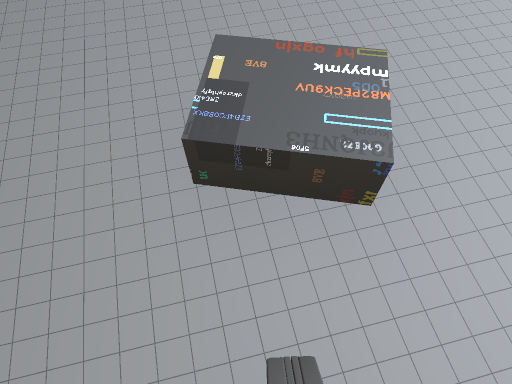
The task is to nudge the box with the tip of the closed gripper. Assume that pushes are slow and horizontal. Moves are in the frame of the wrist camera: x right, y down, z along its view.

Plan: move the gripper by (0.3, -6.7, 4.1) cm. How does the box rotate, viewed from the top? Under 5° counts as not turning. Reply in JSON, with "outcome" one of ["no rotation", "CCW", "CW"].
{"outcome": "no rotation"}
